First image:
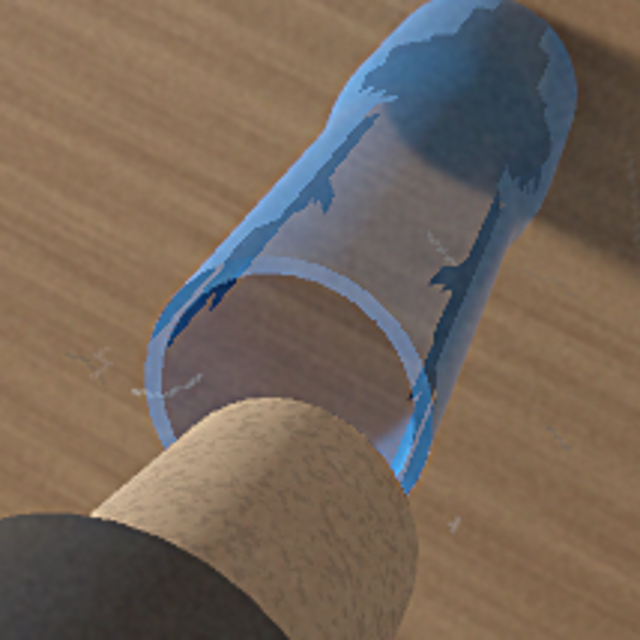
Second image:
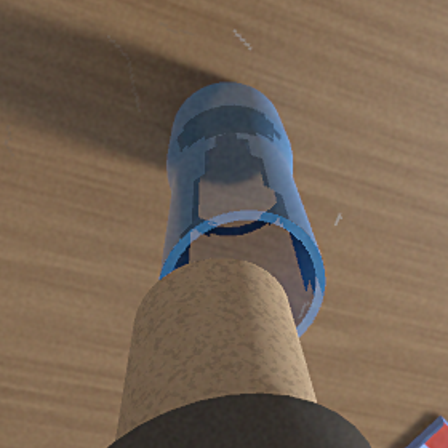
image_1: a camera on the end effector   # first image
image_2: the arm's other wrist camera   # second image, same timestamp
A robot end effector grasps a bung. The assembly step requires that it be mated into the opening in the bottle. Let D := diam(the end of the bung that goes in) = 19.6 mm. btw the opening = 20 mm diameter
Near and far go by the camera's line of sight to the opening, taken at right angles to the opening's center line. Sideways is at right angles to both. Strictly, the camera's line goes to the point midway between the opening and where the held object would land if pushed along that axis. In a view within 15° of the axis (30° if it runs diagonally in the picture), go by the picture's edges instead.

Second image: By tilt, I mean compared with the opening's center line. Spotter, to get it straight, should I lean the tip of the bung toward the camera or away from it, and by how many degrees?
Away from the camera, 8°
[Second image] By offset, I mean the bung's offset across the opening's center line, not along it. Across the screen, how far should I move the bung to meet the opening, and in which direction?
4 mm to the right
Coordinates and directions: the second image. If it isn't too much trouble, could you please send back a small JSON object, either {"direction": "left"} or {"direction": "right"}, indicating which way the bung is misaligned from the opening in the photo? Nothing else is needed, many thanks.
{"direction": "left"}
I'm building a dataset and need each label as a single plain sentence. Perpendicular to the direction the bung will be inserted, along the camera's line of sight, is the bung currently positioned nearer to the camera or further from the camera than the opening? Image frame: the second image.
It is positioned nearer to the camera.
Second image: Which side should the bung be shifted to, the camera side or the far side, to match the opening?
The far side, 2 mm.
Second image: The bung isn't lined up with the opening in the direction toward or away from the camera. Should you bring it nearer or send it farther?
Farther
